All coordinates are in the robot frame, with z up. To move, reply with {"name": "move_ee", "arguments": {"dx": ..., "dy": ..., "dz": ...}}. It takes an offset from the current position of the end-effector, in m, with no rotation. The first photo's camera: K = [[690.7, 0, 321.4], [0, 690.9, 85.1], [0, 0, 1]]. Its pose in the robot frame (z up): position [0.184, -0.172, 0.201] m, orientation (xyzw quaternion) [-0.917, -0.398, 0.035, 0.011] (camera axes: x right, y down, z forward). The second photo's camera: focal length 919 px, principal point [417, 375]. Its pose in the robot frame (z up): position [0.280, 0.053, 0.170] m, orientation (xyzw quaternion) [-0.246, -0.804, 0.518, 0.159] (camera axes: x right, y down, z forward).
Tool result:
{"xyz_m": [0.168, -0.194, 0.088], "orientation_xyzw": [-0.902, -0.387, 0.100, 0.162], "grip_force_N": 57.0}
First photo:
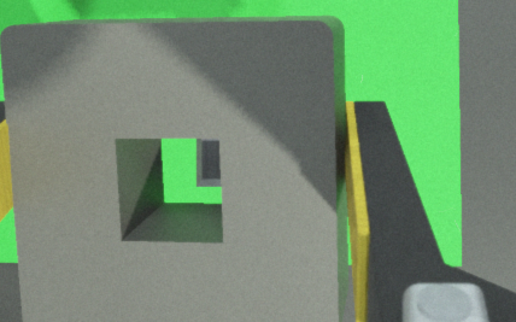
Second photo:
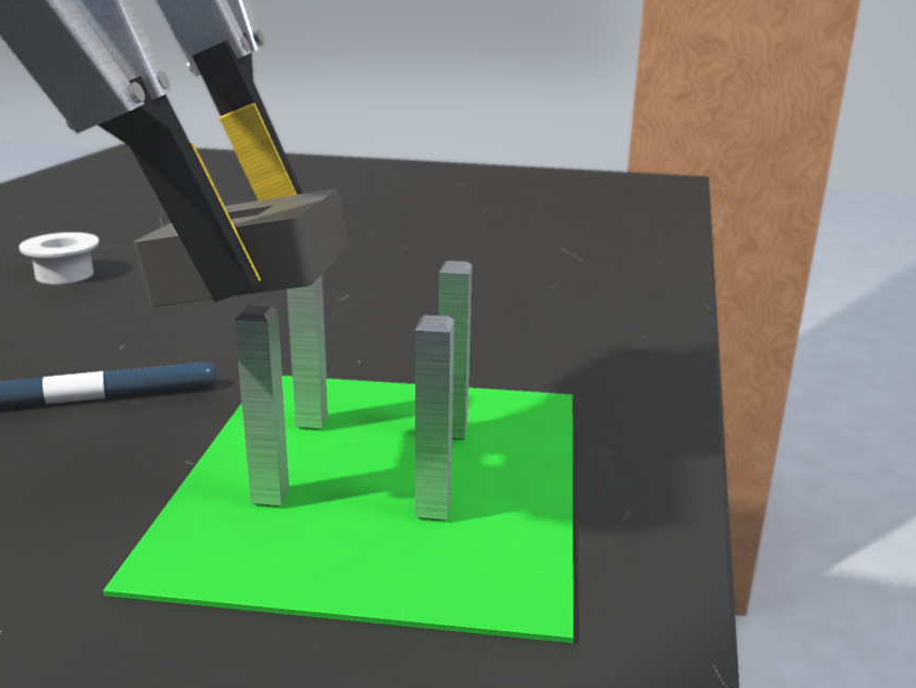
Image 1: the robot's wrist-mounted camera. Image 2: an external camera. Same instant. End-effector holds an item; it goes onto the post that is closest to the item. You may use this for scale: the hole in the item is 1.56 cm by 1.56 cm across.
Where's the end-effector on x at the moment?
0.168 m

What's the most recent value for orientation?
[-0.902, -0.387, 0.100, 0.162]
